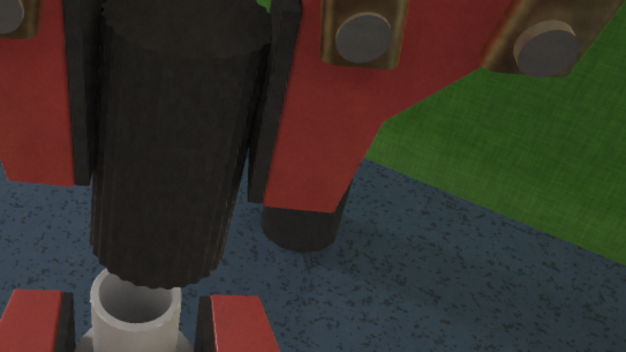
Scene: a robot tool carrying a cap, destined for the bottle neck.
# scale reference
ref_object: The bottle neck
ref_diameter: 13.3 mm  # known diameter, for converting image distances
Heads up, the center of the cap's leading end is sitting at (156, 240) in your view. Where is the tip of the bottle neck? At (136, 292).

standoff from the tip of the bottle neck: 11 mm
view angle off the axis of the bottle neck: 38.5°
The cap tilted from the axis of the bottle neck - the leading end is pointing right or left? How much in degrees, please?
left, 3.8°
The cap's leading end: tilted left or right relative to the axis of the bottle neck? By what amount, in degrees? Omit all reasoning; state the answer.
left, 3.8°
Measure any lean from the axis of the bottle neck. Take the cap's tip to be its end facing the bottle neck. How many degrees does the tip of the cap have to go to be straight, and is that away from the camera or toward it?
4.4°, away from the camera
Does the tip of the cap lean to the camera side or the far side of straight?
It leans to the camera side, by 4.4°.
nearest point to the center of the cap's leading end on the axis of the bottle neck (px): (137, 241)
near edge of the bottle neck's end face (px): (134, 330)
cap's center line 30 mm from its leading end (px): (187, 29)
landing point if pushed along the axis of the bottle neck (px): (153, 291)
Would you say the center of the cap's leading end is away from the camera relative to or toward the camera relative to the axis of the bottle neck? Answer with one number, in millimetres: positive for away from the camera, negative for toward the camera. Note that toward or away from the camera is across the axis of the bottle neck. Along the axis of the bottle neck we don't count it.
0
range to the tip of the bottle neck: 10.1 cm
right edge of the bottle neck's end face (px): (181, 294)
